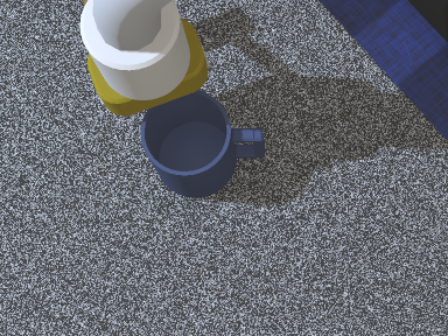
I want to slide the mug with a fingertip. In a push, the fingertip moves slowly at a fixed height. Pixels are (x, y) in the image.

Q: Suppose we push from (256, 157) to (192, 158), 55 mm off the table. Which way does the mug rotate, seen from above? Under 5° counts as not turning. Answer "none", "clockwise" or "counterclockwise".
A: clockwise

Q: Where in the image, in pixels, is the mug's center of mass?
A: (198, 147)

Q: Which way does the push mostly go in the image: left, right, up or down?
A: left
